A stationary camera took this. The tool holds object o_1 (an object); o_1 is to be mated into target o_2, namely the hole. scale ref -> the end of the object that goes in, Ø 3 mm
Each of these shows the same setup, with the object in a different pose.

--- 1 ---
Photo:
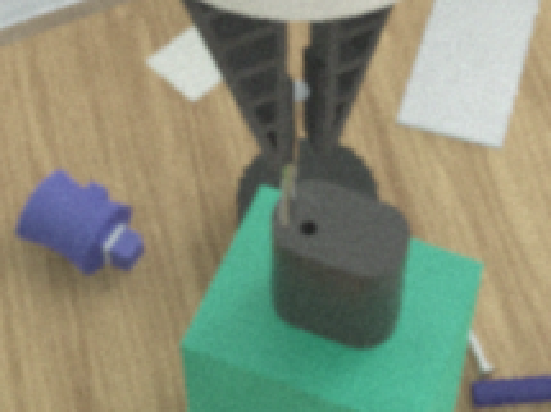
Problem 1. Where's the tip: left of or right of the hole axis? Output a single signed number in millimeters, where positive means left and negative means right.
5.7
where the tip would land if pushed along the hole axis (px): (285, 235)
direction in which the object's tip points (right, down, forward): [-0.09, 0.71, 0.70]

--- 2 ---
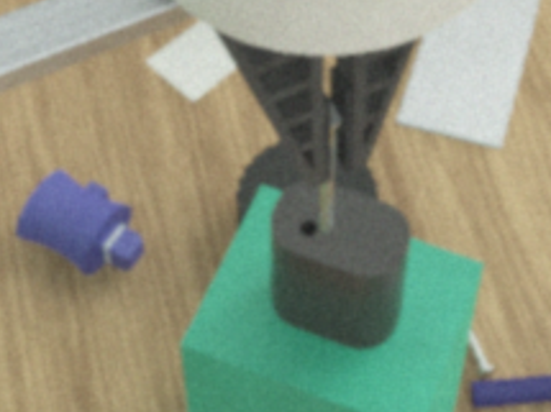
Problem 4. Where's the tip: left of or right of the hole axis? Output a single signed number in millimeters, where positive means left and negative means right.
-3.9
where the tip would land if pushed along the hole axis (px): (323, 255)
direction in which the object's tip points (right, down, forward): [-0.06, 0.63, 0.78]
